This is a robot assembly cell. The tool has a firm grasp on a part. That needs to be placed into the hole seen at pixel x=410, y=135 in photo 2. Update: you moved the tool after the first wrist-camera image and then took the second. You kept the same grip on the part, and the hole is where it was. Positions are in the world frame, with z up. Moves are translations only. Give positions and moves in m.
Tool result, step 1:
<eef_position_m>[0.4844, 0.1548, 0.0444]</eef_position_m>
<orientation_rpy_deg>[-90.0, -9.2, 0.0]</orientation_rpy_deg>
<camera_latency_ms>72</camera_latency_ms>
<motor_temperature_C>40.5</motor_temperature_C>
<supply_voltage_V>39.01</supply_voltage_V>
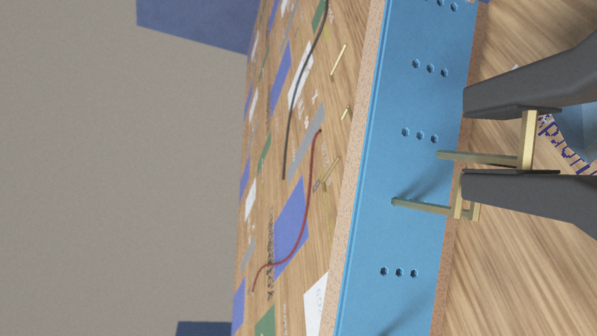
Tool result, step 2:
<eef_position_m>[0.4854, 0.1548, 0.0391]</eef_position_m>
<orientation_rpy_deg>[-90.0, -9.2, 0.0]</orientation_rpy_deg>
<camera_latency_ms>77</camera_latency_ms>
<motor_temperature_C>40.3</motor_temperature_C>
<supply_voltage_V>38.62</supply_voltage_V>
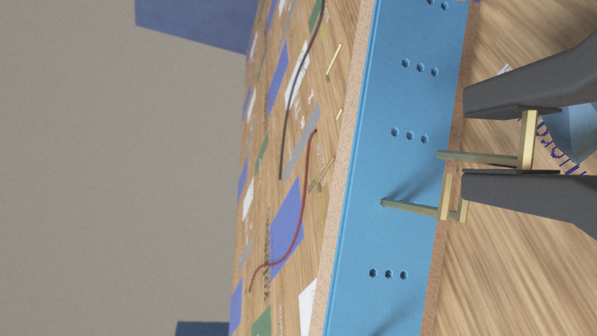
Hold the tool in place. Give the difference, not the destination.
[0.0000, 0.0000, 0.0000]
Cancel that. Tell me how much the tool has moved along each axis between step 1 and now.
[0.0010, 0.0000, -0.0053]
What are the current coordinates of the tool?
[0.4854, 0.1548, 0.0391]
